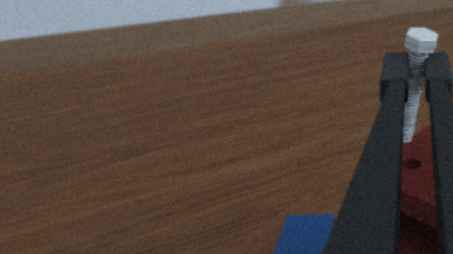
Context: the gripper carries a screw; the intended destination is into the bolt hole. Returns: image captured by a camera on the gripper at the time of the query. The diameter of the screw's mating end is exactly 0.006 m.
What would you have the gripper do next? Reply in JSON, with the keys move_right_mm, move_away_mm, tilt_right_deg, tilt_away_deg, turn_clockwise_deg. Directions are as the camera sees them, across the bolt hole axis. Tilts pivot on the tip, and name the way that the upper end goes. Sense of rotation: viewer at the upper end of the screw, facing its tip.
{"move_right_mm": 2.6, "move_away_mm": -3.8, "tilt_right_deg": -9, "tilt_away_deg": 5, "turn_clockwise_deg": 0}
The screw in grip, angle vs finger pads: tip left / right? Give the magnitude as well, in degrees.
9 deg left
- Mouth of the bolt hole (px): [411, 163]
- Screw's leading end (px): [403, 137]
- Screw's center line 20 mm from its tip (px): [413, 85]
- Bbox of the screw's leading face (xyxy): [395, 132, 412, 142]
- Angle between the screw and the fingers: 84 deg
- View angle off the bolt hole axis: 58 deg
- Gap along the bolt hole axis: 7.7 mm
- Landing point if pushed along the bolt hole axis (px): [403, 158]
